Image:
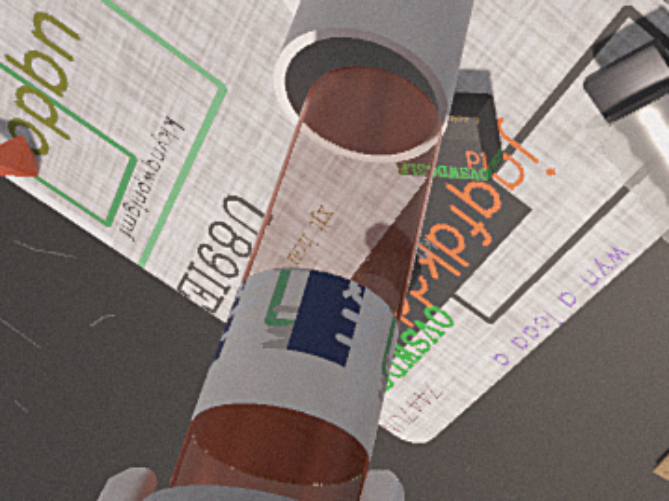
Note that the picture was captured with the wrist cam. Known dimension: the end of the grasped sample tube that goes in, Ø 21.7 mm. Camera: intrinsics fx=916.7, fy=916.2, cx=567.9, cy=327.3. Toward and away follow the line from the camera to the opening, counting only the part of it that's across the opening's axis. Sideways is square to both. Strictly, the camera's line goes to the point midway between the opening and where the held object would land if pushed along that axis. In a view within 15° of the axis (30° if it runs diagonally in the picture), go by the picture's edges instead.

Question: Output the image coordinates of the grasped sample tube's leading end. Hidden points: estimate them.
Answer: (375, 116)
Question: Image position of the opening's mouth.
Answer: (361, 100)
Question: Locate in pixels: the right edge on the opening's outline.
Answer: (435, 125)
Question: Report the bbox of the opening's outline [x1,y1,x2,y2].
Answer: [284, 37, 437, 155]
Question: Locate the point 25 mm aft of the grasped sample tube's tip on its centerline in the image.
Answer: (341, 236)
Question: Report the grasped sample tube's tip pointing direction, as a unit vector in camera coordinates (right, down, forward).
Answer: [0.08, -0.82, 0.57]
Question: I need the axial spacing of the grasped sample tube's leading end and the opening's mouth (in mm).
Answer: 2
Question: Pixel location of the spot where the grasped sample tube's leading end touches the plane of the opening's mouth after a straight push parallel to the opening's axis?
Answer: (378, 107)
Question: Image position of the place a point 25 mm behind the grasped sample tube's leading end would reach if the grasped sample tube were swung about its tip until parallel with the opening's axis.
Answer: (341, 236)
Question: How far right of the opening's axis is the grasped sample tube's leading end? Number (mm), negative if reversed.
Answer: 3
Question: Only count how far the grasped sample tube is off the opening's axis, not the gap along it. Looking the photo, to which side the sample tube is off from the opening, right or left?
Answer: Right
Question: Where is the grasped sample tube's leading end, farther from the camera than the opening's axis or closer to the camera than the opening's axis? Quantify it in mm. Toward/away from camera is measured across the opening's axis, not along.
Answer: 0 mm
